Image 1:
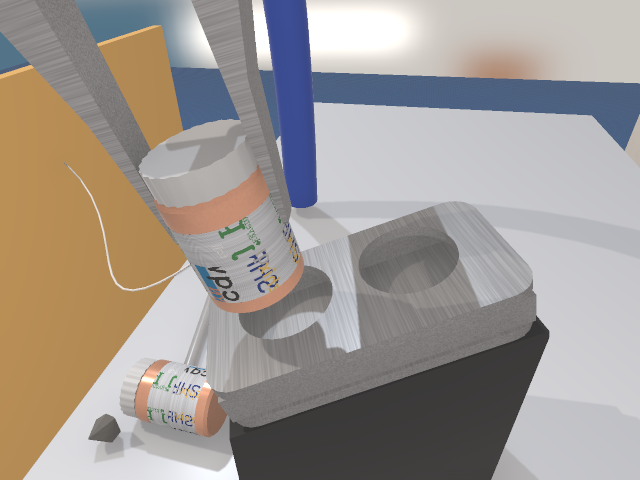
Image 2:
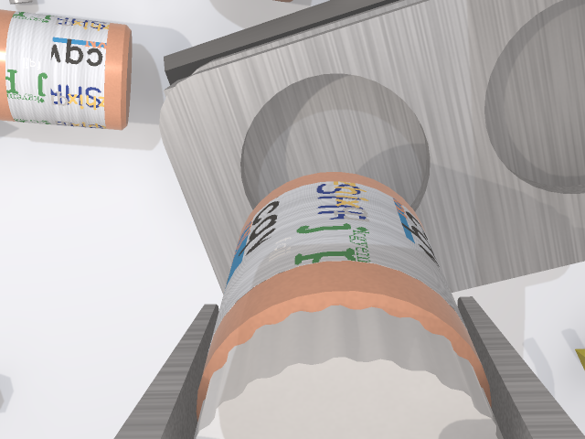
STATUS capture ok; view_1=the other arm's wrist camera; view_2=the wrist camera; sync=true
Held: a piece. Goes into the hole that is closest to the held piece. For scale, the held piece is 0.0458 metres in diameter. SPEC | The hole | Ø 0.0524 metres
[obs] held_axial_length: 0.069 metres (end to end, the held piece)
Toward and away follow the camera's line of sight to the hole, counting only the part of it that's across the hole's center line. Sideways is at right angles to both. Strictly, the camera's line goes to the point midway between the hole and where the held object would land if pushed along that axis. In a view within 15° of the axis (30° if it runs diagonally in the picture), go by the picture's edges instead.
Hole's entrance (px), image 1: [285, 299]
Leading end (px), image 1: [258, 278]
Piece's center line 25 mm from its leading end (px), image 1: [238, 237]
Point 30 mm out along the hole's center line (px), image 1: [265, 257]
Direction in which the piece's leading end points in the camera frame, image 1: [0.26, 0.76, 0.60]
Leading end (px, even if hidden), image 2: [331, 259]
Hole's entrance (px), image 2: [334, 169]
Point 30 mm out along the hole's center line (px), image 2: [336, 208]
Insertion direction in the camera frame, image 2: [0.05, -0.38, 0.92]
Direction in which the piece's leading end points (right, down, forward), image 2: [0.03, -0.39, 0.92]
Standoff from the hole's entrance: 29 mm
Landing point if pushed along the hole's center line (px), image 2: [330, 214]
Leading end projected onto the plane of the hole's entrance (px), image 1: [279, 319]
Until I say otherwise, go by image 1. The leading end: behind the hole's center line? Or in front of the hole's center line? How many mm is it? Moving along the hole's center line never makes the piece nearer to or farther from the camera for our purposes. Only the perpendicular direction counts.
11 mm in front
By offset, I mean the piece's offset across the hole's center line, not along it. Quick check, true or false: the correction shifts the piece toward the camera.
False
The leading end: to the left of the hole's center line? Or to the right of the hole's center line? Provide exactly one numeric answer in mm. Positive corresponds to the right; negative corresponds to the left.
-7
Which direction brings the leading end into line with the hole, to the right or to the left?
Right
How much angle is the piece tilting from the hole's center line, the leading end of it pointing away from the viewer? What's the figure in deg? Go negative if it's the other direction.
1
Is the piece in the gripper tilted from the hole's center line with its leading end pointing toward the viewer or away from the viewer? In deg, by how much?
1° away
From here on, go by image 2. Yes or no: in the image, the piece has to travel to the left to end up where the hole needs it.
No
